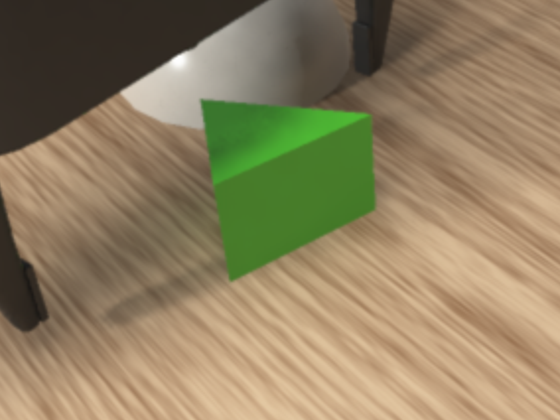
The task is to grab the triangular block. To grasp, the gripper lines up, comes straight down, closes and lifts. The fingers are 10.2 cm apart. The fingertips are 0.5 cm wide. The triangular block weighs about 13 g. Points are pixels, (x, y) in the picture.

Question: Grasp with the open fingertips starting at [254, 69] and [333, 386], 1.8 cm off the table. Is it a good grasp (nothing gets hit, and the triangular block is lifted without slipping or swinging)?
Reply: Yes.
